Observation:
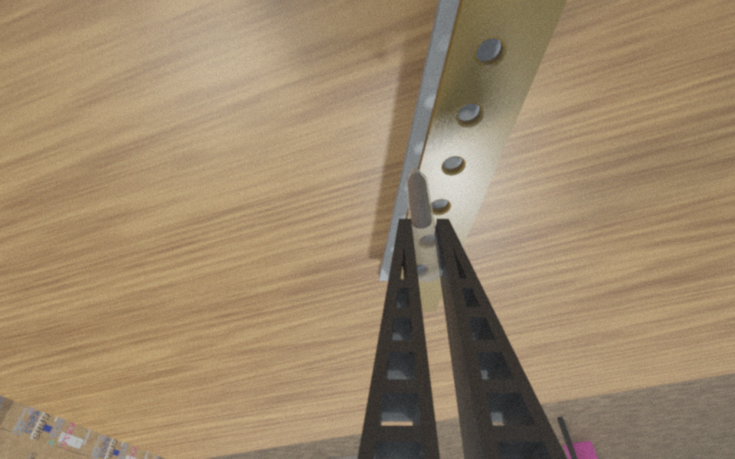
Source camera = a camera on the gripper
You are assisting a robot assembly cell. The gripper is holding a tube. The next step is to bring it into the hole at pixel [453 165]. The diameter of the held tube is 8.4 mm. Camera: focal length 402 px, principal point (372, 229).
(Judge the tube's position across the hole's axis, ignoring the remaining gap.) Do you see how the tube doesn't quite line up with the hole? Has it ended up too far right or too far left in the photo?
It's ended up too far left.

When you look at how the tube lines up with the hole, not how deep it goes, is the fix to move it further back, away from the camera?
Yes

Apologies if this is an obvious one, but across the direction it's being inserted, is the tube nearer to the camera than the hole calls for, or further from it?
nearer

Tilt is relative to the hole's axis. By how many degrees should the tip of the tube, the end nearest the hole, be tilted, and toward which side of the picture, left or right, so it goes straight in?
2° to the left

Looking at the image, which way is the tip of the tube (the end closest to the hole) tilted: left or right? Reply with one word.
right

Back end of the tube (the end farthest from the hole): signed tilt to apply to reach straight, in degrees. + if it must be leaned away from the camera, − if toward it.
3°

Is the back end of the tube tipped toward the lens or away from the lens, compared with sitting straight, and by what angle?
Toward the lens, 3°
